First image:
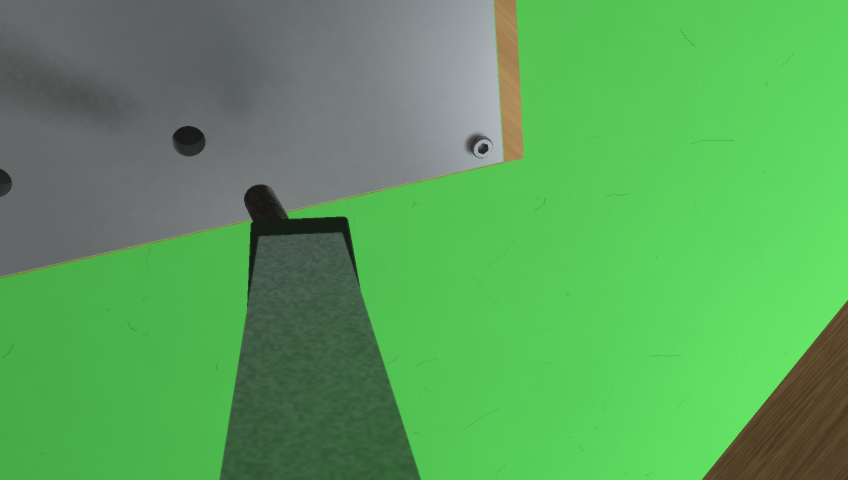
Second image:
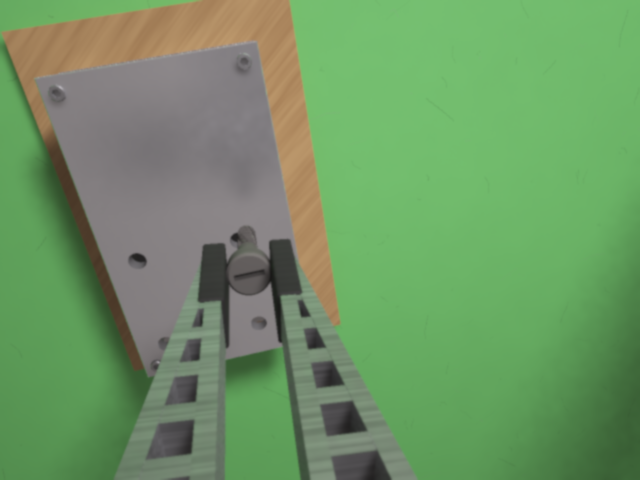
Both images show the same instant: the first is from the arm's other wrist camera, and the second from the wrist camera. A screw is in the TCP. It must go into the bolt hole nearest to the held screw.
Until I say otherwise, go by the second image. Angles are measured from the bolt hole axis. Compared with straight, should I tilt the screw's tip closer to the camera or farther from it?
Closer to the camera.
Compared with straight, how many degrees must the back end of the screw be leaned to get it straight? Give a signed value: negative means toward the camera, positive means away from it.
+7.3°
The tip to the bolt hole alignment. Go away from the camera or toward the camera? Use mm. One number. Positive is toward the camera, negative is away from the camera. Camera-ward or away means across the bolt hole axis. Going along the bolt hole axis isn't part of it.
-12
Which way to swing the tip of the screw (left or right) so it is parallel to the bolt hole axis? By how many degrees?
0.1° left
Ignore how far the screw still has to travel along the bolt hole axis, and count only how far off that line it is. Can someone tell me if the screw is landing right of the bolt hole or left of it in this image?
It's landing right of it.
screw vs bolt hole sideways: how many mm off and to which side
3 mm, right
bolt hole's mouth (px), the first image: (188, 141)
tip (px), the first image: (259, 197)
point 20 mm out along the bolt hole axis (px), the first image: (192, 182)
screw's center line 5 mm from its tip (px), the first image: (265, 209)
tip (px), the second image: (246, 233)
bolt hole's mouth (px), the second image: (238, 240)
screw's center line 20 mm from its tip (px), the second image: (247, 251)
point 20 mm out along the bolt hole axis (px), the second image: (239, 263)
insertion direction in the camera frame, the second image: [-0.17, -0.39, 0.91]
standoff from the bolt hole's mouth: 23 mm
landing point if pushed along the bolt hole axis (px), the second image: (244, 210)
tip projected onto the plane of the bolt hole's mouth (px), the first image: (248, 151)
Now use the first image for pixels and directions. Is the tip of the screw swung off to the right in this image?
No.
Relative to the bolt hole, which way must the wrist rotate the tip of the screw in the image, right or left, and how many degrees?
Right, 7.3 degrees
